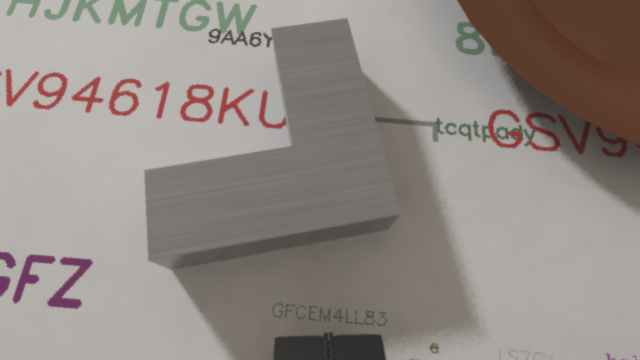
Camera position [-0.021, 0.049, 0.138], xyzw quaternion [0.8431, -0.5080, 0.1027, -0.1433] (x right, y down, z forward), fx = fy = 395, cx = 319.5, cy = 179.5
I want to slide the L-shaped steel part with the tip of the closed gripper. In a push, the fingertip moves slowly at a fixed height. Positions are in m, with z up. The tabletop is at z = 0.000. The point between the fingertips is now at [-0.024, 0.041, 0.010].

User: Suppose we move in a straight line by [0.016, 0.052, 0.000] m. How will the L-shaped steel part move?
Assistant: It slides, and turns clockwise by about 20° (seen from above).

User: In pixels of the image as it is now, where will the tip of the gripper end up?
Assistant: [208, 222]
